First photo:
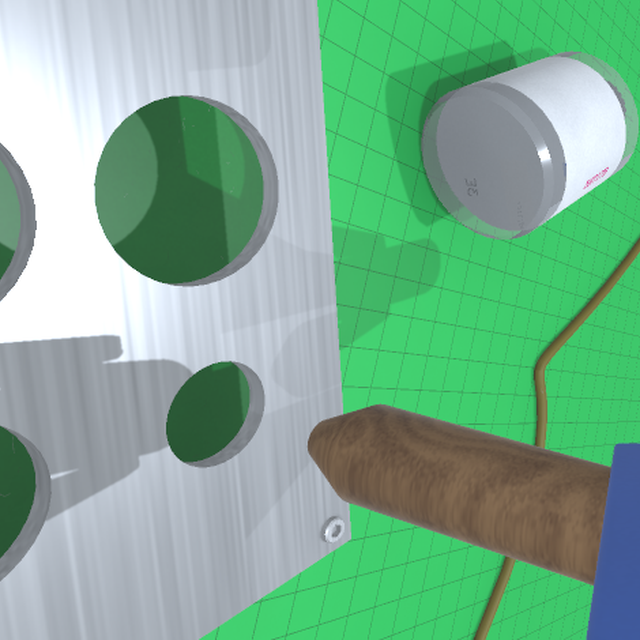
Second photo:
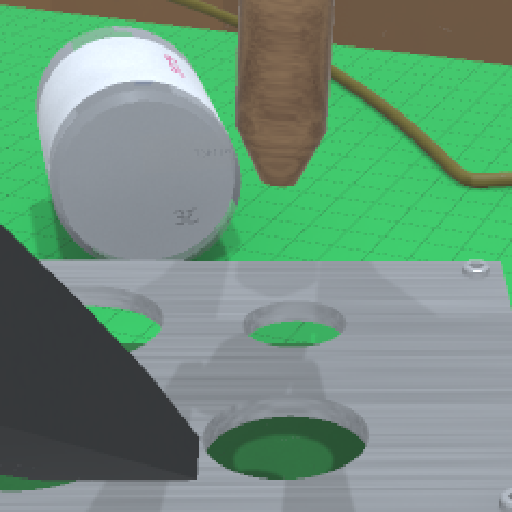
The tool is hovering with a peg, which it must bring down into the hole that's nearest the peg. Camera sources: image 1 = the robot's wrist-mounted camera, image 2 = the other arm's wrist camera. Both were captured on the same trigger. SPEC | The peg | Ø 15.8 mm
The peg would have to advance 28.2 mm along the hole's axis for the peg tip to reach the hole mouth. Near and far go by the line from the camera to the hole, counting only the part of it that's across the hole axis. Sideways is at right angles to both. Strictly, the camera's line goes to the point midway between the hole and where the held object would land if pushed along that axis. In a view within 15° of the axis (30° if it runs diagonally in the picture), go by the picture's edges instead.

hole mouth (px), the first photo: (218, 413)
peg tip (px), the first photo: (322, 438)
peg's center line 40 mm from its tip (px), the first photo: (536, 504)
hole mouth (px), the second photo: (294, 323)
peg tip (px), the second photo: (278, 181)
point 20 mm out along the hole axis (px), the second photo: (291, 222)
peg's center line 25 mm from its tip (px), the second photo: (285, 33)
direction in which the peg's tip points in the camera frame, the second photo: [-0.09, 0.87, 0.48]
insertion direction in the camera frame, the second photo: [-0.02, 0.83, 0.56]
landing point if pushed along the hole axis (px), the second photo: (284, 326)
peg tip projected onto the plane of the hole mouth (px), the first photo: (210, 407)
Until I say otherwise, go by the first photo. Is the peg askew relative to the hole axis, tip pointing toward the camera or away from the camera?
toward
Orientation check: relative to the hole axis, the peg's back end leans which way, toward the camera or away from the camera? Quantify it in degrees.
away, 6°
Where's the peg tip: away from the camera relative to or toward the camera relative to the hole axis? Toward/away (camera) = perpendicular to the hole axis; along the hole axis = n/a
toward
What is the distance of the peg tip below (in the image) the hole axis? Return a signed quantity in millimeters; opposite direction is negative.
-1
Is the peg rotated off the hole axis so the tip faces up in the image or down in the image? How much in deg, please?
up, 1°
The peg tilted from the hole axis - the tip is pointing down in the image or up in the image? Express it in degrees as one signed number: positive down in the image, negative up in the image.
-1
